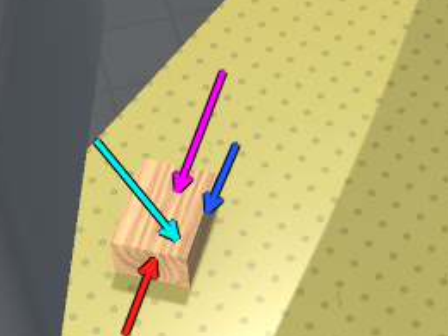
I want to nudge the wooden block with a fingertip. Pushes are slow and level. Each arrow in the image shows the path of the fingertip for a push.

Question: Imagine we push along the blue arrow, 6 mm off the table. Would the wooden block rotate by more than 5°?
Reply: Yes

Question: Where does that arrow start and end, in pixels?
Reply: From (235, 145) to (208, 210)
